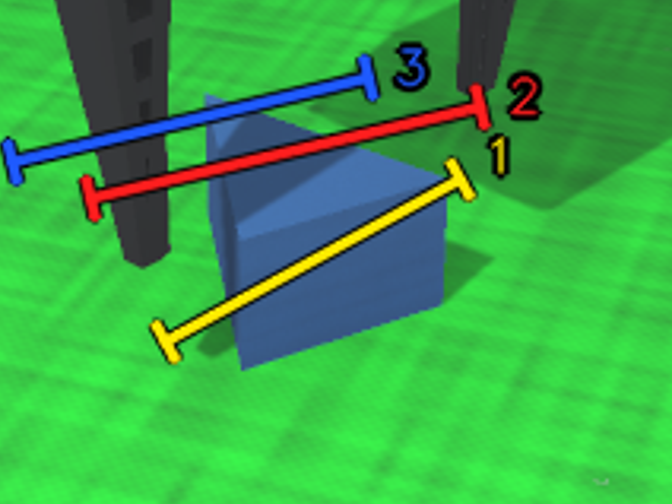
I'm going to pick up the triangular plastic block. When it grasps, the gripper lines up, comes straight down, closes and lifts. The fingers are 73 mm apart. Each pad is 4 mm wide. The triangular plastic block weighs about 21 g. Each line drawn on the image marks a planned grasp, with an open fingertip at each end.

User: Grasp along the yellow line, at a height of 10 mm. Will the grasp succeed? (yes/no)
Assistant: yes
